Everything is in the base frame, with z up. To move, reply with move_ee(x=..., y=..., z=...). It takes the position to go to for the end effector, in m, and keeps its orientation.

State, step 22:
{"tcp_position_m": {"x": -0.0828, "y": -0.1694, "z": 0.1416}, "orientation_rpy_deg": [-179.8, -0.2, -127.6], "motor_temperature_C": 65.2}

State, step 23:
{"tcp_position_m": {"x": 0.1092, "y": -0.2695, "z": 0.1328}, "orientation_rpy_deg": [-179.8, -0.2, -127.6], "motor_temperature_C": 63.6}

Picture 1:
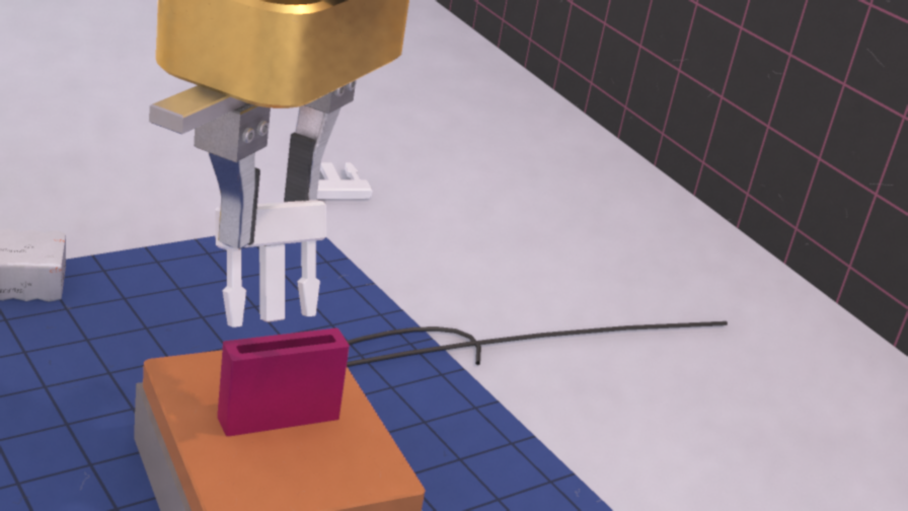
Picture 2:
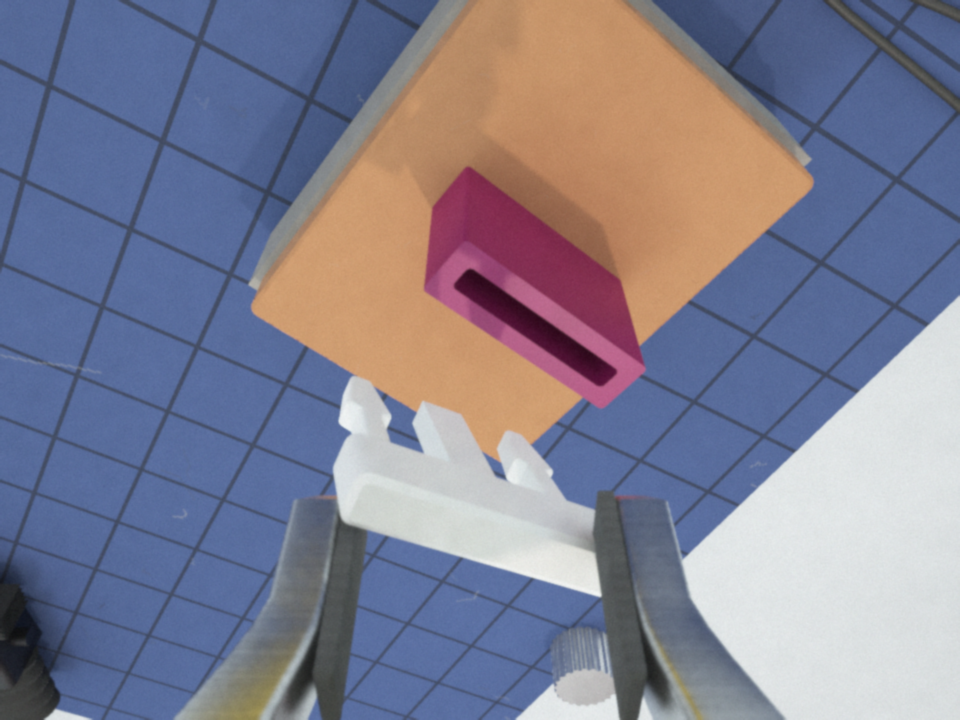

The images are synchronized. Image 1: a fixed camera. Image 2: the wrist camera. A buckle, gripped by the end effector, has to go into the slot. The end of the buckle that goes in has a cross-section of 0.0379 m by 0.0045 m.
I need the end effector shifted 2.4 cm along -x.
move_ee(x=0.0852, y=-0.2695, z=0.1328)
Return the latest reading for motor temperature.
63.6 C
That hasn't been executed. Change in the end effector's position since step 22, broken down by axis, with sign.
{"x": 0.1920, "y": -0.1001, "z": -0.0088}
